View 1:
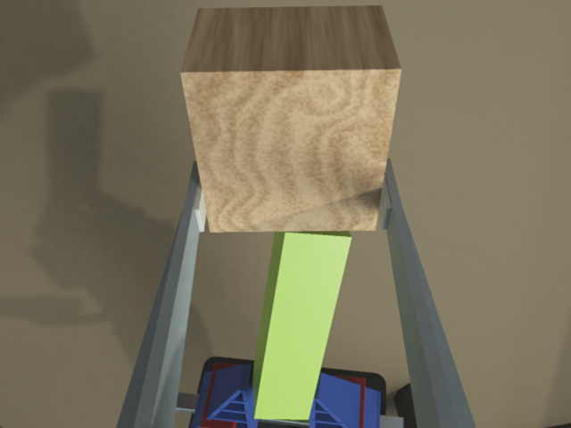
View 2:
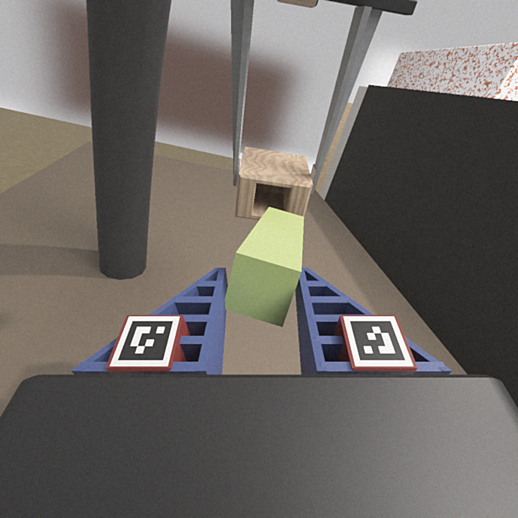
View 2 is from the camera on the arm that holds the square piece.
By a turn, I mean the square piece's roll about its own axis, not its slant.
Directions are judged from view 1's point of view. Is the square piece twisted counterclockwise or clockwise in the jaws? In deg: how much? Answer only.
counterclockwise, 14 degrees
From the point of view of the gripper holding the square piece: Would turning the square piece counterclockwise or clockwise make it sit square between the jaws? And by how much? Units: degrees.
counterclockwise, 14 degrees
